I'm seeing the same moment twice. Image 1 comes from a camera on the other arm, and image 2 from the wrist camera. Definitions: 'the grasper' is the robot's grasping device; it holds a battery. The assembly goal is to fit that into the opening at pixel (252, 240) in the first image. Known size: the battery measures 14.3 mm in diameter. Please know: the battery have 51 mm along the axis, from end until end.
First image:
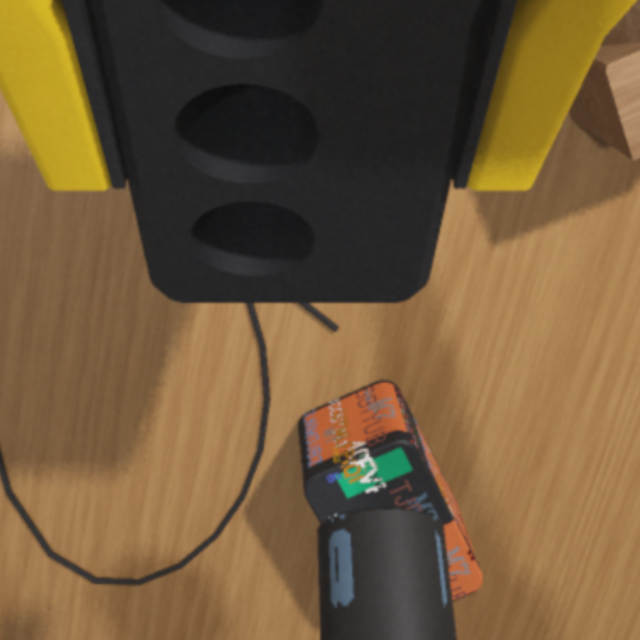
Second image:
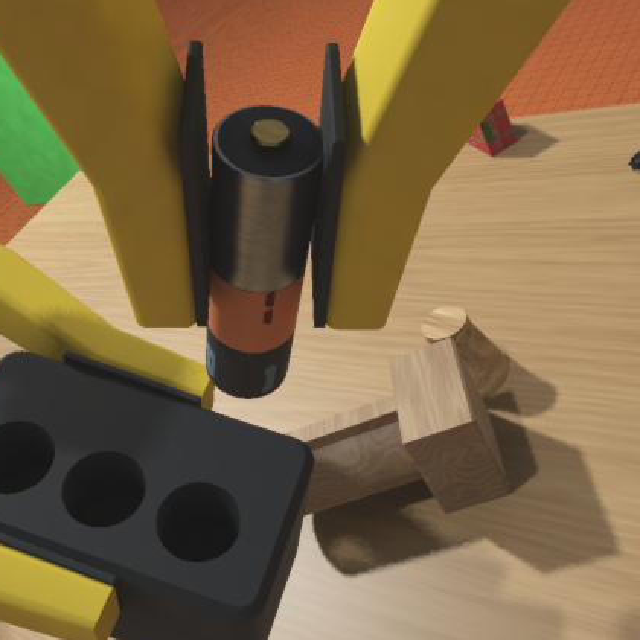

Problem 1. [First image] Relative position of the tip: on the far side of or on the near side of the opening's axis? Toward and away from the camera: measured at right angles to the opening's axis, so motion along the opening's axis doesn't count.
far side
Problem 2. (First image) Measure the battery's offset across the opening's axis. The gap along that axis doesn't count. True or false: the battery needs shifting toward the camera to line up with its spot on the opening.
True
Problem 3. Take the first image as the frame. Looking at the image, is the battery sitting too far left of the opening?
No
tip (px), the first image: (379, 525)
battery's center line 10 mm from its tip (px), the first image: (386, 622)
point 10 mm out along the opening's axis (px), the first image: (250, 303)
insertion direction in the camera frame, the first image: [0.00, -0.78, 0.63]
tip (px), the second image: (246, 365)
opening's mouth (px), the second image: (198, 520)
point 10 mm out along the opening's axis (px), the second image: (197, 499)
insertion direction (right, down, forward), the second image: [-0.05, 0.59, 0.81]
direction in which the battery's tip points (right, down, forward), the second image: [-0.08, 0.59, 0.80]
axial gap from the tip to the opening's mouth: 36.9 mm
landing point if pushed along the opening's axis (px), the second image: (243, 462)
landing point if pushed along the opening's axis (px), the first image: (362, 257)
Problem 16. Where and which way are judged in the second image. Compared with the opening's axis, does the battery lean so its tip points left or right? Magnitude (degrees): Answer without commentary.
2 degrees left
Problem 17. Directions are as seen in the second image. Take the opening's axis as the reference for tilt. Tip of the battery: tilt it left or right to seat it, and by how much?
Right by 2°
